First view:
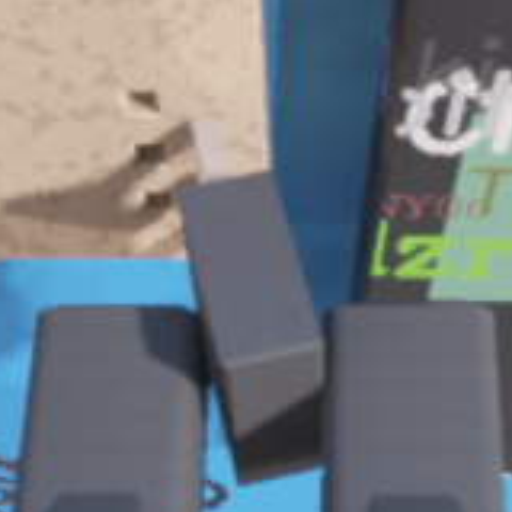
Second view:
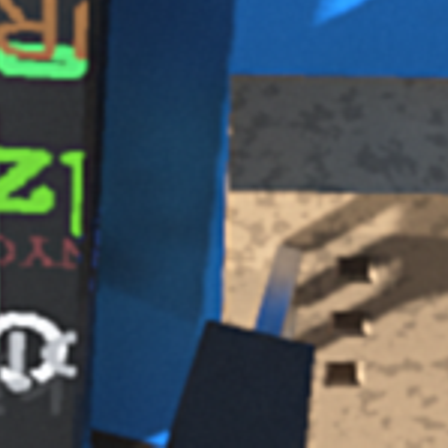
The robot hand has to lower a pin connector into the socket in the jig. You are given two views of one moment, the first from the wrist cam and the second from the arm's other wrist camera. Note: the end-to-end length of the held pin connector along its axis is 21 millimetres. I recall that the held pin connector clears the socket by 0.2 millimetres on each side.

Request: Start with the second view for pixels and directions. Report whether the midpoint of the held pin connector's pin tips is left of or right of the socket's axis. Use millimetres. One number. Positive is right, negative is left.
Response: -3.9
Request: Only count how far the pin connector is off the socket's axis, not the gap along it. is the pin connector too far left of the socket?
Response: yes
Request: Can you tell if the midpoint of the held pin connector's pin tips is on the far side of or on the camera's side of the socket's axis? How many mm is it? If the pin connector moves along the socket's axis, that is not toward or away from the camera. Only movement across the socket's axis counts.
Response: 2.1 mm to the camera's side
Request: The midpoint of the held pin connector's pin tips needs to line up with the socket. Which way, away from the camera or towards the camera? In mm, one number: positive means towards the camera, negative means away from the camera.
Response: -2.1
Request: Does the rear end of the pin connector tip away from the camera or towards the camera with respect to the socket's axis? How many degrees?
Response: 1.2 degrees towards
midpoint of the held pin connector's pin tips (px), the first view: [209, 176]
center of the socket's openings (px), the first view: [149, 157]
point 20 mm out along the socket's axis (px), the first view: [128, 403]
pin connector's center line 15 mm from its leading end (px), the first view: [256, 348]
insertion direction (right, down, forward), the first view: [0.04, -0.90, 0.43]
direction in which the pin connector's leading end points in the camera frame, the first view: [-0.21, -0.87, 0.44]
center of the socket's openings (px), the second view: [349, 323]
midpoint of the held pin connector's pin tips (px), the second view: [285, 310]
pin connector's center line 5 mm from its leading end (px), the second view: [265, 385]
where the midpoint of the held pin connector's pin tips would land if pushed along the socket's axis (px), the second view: [285, 305]
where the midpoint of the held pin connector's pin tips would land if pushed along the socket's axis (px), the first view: [209, 172]
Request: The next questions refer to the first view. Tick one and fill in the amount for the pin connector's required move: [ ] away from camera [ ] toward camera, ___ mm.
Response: Toward camera, 1.1 mm
